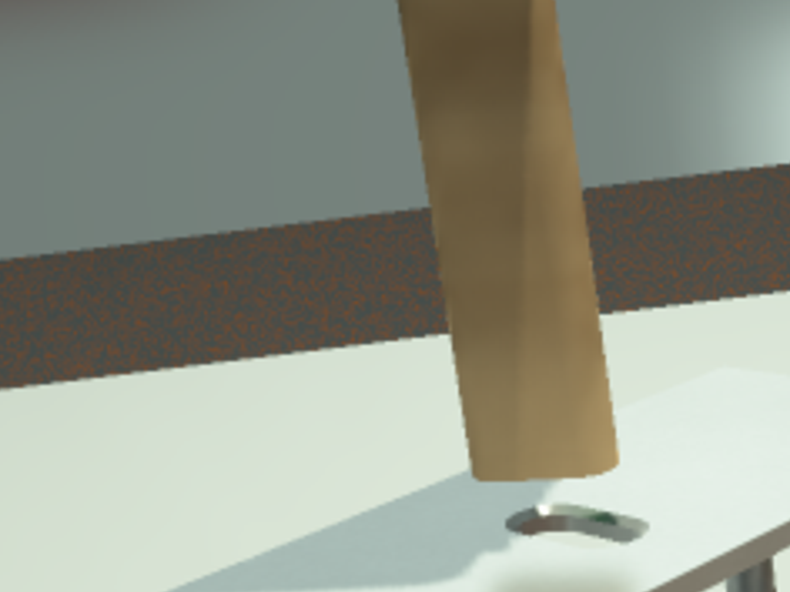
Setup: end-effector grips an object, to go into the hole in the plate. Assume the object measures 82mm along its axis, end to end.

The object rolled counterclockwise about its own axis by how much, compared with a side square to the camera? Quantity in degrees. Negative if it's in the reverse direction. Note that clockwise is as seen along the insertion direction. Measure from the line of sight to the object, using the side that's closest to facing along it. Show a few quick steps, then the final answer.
Across its bottom, its midline runs from [474, 471] to [618, 463]
Square to the camera, that would run from [471, 479] to [619, 455]
So it's rolled about 17° clockwise
Final answer: -17
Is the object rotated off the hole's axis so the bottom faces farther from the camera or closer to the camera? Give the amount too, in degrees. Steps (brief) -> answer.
If it were straight, the object would be seen about 72° from end-on
It's seen about 70° from end-on
Its rear end leans 72 - 70 = 2° closer to the camera, so its bottom points farther from the camera
Final answer: 2 deg farther
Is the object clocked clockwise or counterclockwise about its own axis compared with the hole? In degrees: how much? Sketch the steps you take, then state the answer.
Across its bottom, its midline runs from [474, 471] to [618, 463]
Matched to the hole, that would run from [496, 455] to [598, 479]
So it's rolled about 32° counterclockwise
Final answer: 32 deg counterclockwise
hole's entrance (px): [576, 525]
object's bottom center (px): [545, 467]
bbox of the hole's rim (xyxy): [513, 506, 640, 545]
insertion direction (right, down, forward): [0.11, 0.98, 0.16]
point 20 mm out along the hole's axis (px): [546, 285]
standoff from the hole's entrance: 5.0 mm
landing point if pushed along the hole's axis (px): [553, 526]
